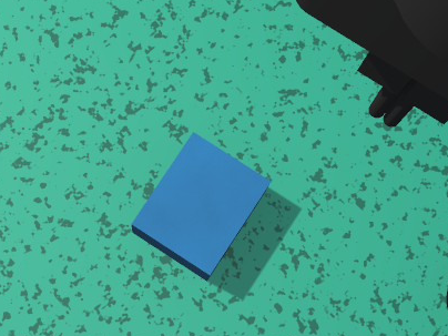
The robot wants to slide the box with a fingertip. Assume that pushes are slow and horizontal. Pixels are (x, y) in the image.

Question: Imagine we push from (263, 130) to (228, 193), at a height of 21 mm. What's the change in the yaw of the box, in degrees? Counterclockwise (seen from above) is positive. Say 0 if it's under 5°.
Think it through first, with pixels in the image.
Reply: In the image, it goes mostly down.
The center of mass is at (200, 207).
The push's line passes right of the center of mass.
Pushing down, right of the center of mass, turns it clockwise.
Answer: -8
